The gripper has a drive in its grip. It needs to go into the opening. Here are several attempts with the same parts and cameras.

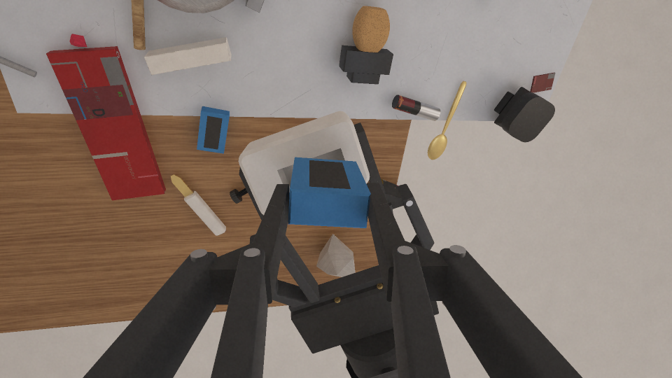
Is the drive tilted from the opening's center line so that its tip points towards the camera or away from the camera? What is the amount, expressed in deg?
0 deg

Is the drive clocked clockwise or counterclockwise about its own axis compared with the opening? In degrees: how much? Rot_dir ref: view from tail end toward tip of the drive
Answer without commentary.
clockwise, 24 deg

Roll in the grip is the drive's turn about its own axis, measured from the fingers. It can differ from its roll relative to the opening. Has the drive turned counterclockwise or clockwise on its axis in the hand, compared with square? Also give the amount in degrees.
clockwise, 5 deg
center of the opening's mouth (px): (314, 175)
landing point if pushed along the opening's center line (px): (323, 168)

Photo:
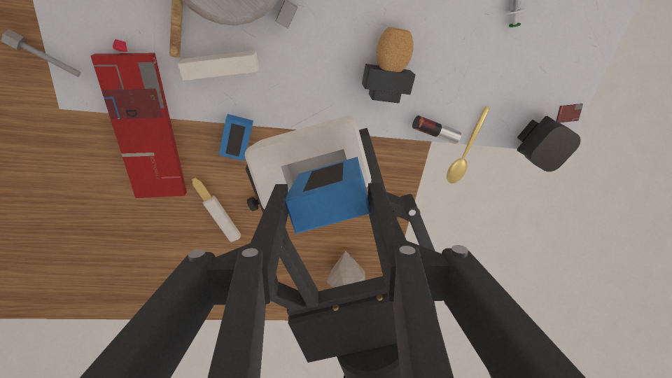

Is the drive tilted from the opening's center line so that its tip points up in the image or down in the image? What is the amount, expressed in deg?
down, 1 deg

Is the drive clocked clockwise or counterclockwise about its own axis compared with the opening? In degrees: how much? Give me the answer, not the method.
counterclockwise, 1 deg

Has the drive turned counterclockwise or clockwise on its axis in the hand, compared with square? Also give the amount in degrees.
counterclockwise, 16 deg
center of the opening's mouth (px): (317, 174)
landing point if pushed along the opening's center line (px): (332, 173)

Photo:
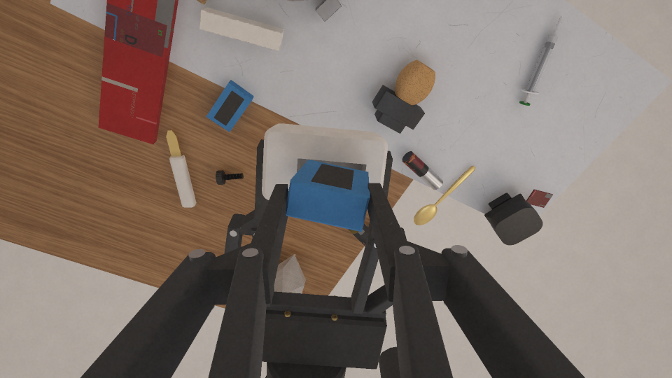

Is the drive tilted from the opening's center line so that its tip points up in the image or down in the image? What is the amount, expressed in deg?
down, 1 deg

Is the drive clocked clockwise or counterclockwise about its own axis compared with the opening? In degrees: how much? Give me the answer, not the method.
clockwise, 6 deg

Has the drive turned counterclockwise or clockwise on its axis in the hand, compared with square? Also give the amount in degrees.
clockwise, 12 deg
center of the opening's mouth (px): (330, 179)
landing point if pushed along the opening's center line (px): (335, 178)

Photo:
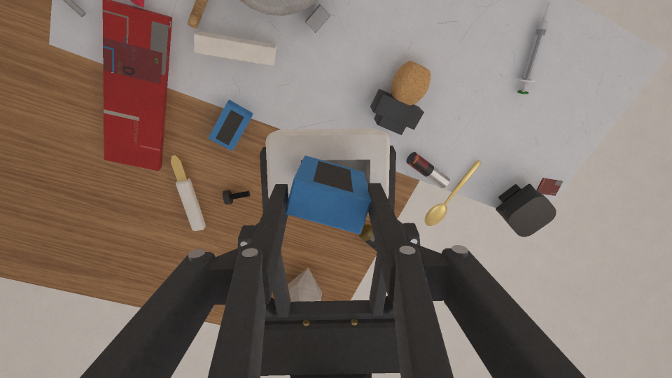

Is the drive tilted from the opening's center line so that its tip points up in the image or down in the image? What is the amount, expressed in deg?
up, 4 deg

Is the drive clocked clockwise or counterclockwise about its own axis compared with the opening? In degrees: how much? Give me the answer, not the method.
clockwise, 17 deg

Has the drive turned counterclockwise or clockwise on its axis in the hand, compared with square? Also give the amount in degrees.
clockwise, 17 deg
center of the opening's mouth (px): (335, 178)
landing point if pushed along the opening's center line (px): (330, 176)

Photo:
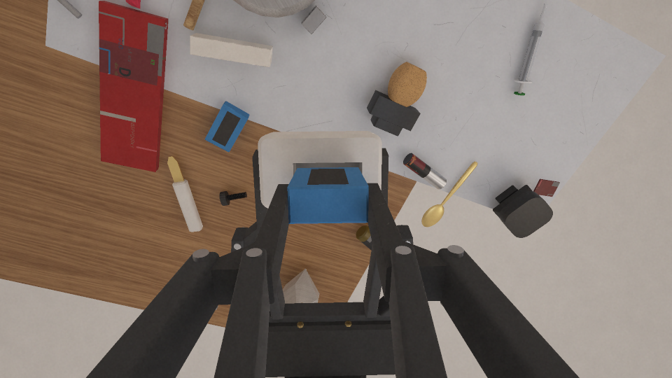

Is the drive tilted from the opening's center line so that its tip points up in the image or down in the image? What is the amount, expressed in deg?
0 deg

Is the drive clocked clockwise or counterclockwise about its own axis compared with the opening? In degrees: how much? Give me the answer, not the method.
0 deg

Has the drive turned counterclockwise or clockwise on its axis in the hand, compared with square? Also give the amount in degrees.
0 deg
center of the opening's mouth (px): (327, 181)
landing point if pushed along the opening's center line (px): (327, 181)

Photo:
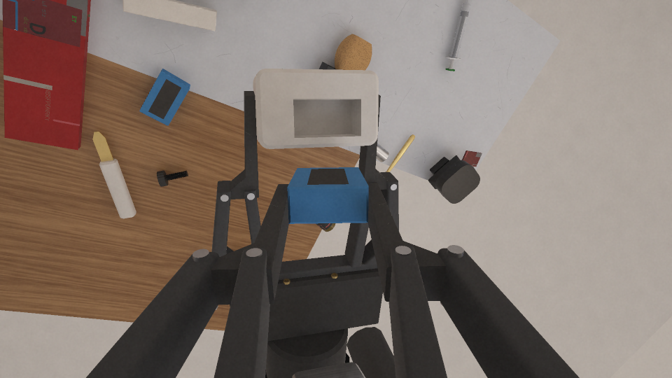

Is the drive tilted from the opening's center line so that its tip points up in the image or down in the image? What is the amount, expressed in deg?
0 deg

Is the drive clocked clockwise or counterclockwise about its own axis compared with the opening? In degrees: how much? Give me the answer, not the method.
0 deg

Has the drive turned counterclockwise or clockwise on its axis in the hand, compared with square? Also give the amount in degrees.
0 deg
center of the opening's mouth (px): (328, 118)
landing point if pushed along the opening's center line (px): (325, 179)

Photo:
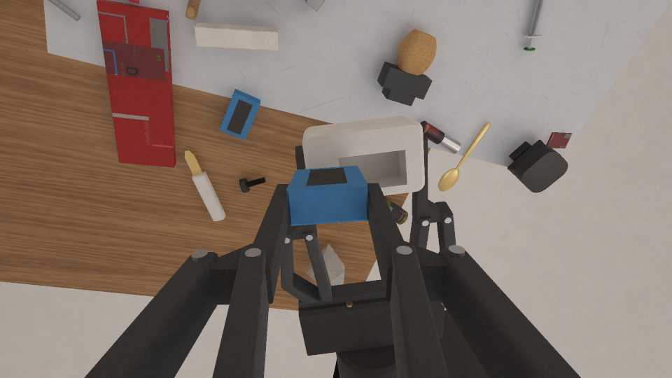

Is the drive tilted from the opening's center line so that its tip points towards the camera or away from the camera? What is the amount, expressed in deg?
away, 5 deg

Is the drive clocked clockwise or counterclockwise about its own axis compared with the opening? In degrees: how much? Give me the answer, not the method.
clockwise, 3 deg

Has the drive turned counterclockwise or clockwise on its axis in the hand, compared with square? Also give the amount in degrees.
counterclockwise, 3 deg
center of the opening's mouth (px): (373, 171)
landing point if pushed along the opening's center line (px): (327, 178)

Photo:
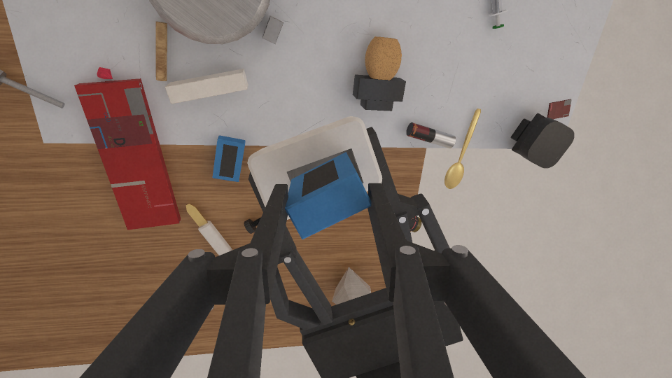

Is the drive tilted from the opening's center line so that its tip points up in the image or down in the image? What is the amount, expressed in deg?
up, 3 deg

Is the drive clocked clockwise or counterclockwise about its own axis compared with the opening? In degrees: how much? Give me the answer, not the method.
counterclockwise, 7 deg

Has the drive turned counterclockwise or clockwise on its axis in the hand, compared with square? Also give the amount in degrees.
counterclockwise, 26 deg
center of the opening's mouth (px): (325, 177)
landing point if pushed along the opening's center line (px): (325, 177)
